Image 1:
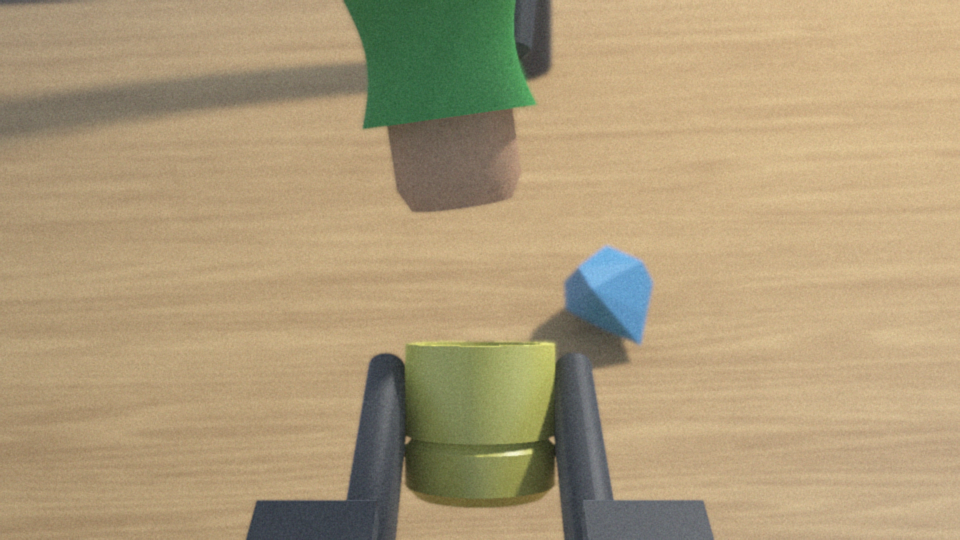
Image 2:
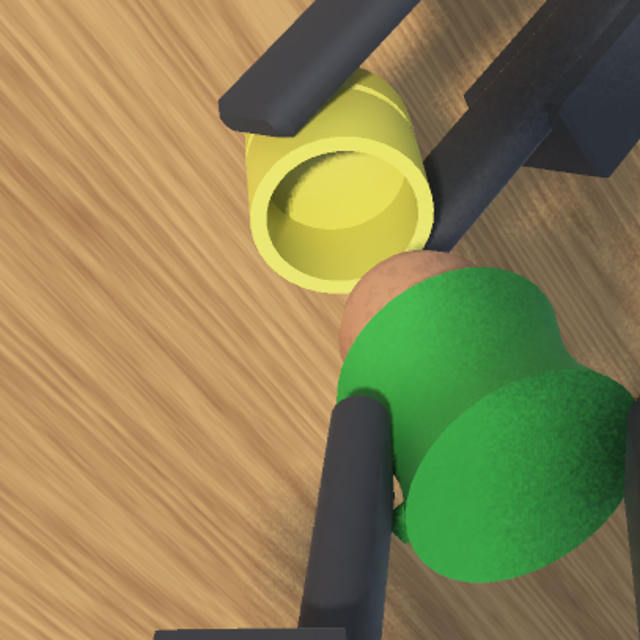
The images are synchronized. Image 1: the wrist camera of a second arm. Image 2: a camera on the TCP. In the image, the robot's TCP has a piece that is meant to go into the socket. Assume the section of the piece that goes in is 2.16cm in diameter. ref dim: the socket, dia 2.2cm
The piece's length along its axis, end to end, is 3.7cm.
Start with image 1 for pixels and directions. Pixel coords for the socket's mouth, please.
(480, 343)
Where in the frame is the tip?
(462, 203)
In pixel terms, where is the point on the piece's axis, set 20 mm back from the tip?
(445, 86)
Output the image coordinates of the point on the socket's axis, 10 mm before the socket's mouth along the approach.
(480, 287)
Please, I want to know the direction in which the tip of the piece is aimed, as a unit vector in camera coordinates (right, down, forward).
[0.14, 0.98, 0.17]
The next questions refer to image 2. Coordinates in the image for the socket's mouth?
(343, 217)
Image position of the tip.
(406, 308)
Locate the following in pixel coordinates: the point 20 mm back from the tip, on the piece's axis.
(468, 395)
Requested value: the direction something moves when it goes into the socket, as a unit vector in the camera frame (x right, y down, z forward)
[-0.20, -0.55, 0.81]
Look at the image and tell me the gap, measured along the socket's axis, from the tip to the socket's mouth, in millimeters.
24.3 mm
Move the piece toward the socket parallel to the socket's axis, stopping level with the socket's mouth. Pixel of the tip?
(385, 213)
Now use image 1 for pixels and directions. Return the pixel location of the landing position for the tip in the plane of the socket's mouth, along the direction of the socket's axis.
(461, 344)
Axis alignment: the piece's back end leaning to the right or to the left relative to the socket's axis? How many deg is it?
Left, 8°
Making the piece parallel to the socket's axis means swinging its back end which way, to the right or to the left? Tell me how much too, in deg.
Right, 8°
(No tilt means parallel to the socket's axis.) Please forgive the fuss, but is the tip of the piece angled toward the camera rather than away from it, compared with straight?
No
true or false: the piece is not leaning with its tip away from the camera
false
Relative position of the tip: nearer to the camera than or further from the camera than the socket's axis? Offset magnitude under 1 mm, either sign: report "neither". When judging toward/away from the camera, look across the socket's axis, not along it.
Nearer
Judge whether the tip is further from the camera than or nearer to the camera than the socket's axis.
Nearer
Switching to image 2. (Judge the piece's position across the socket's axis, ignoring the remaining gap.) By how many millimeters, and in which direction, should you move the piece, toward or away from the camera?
0.7 mm toward the camera
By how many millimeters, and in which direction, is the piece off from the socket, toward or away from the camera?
0.7 mm away from the camera
